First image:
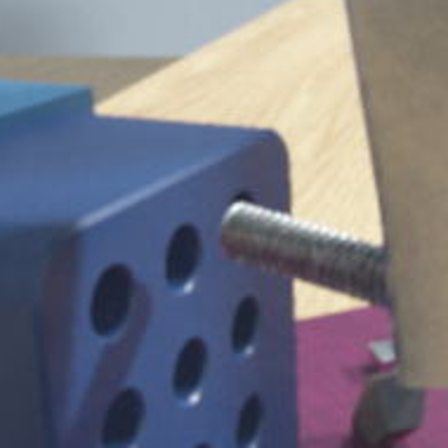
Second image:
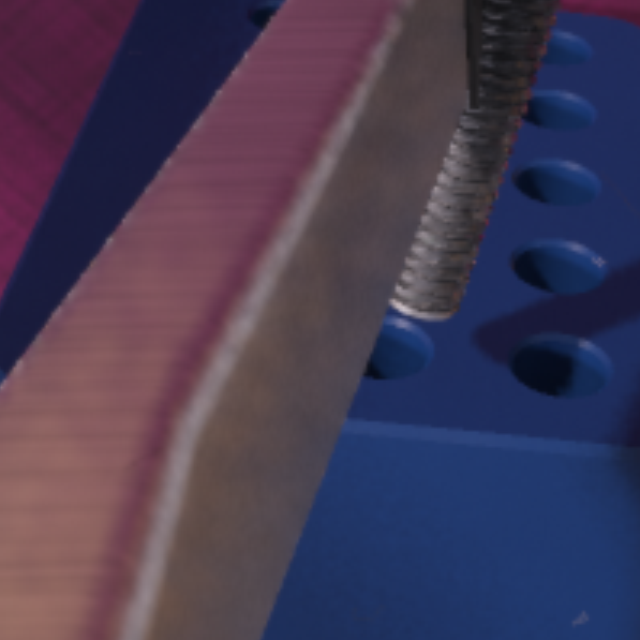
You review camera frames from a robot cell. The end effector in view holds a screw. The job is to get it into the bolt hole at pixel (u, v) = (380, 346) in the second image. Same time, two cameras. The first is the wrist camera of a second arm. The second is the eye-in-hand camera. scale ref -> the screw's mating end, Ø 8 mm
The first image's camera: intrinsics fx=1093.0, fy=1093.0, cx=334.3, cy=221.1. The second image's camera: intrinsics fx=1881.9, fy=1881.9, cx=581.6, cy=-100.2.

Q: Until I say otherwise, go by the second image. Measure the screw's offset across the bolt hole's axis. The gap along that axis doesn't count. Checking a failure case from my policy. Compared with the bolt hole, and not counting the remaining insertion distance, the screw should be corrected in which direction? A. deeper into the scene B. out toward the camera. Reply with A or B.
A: A
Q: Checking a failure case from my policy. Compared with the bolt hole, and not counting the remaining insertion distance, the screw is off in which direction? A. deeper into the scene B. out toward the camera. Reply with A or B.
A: B
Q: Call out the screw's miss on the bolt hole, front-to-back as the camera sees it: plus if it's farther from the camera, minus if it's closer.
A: -6 mm
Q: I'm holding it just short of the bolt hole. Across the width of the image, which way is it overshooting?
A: To the right.
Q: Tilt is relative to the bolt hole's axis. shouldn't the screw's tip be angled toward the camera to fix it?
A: no
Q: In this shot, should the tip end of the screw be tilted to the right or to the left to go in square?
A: It should be tilted to the right.
